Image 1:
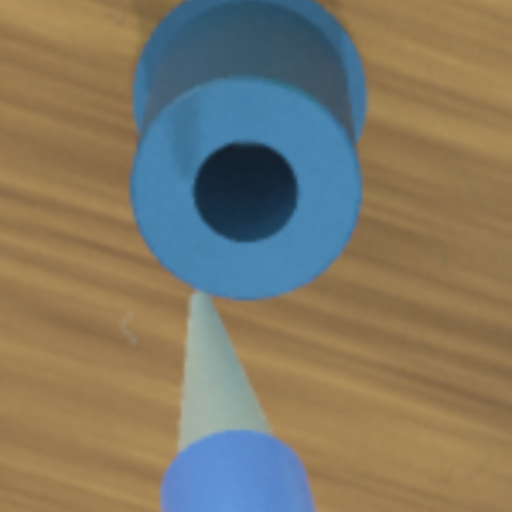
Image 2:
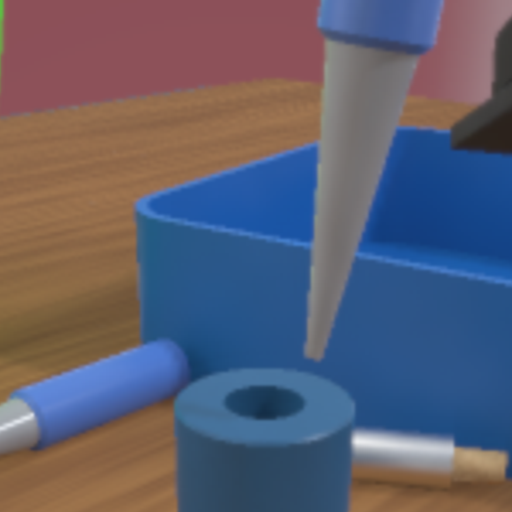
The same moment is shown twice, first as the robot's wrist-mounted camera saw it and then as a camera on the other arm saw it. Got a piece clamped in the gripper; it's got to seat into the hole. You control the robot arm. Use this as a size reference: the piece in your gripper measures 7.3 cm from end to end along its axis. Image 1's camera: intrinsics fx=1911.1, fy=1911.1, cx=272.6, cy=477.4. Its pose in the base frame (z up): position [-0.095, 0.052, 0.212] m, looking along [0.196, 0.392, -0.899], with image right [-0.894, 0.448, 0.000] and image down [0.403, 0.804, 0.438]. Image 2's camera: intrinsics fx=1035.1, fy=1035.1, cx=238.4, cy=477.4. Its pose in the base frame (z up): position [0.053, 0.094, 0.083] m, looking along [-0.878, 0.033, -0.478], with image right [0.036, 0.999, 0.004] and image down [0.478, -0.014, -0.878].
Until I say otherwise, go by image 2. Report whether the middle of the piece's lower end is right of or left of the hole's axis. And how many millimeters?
5.8 mm right
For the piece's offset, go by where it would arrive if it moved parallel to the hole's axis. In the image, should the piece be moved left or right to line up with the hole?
Left
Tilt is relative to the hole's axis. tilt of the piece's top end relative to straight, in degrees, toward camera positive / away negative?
-4°
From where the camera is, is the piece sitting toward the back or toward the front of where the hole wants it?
front
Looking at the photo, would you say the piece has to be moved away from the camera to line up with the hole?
Yes
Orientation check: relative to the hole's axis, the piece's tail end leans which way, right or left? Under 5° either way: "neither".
right
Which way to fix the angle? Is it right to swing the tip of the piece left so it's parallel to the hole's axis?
no
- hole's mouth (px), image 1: (245, 192)
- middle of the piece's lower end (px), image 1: (200, 300)
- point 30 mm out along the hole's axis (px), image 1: (241, 299)
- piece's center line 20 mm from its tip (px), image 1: (218, 403)
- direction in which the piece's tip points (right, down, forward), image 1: [-0.11, -0.53, 0.84]
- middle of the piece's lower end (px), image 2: (313, 356)
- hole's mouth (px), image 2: (264, 402)
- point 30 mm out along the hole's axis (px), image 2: (268, 159)
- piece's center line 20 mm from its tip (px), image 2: (347, 182)
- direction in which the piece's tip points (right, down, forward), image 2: [-0.15, 0.89, 0.42]
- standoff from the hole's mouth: 9.1 mm
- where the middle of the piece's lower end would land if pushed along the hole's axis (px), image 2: (310, 427)
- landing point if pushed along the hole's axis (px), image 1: (203, 268)
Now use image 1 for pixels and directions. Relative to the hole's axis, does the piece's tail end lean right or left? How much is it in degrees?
7° right
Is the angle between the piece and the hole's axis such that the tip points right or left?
left
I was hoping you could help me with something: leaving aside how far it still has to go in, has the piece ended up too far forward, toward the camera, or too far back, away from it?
back
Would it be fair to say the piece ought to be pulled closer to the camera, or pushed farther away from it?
pulled
